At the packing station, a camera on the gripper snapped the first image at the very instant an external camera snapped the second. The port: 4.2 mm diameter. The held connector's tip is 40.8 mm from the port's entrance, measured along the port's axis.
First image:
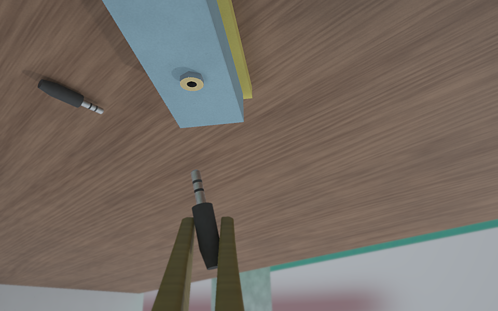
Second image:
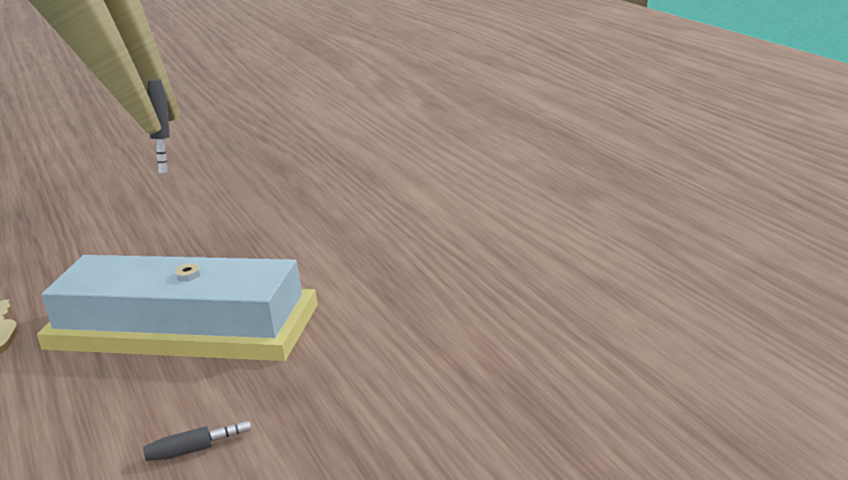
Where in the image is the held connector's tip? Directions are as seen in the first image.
(195, 171)
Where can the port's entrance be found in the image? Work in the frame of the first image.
(191, 84)
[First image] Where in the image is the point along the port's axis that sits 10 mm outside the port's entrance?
(191, 104)
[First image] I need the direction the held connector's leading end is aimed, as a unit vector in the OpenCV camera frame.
[-0.23, -0.88, 0.41]
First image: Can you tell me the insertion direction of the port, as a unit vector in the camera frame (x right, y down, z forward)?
[-0.03, -0.90, 0.43]
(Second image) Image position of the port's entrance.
(187, 269)
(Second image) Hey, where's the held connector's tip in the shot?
(163, 173)
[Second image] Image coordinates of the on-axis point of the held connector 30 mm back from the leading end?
(156, 95)
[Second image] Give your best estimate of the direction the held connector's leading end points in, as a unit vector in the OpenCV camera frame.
[0.01, 0.96, 0.28]
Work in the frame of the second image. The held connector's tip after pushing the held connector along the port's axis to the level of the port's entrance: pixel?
(184, 265)
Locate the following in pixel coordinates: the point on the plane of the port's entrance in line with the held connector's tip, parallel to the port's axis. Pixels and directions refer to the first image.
(197, 79)
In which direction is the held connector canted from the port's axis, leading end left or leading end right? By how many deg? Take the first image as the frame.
Left, 12 degrees
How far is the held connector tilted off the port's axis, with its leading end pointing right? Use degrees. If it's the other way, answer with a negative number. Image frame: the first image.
-12
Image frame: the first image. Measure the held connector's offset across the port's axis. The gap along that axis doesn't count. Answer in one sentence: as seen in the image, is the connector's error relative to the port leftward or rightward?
Its error is rightward.
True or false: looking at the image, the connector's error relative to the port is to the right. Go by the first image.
True
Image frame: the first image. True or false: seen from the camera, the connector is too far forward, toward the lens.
True
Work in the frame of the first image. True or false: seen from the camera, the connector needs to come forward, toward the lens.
False
